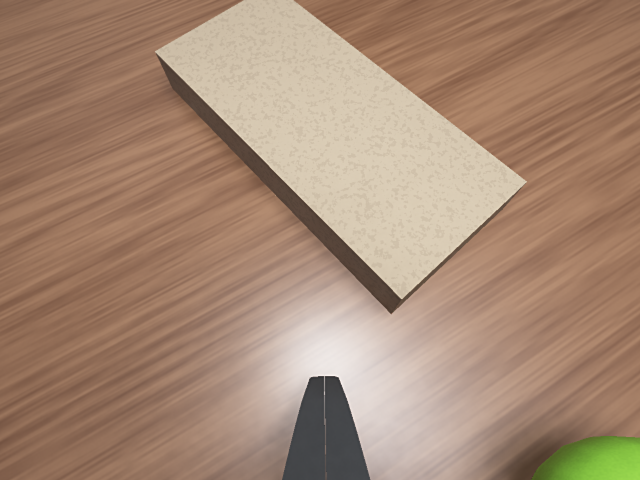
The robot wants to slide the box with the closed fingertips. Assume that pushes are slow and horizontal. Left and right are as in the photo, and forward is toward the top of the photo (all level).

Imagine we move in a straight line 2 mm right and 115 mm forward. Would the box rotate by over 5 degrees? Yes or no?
Yes

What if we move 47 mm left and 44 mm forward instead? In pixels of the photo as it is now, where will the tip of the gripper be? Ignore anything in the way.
(208, 266)
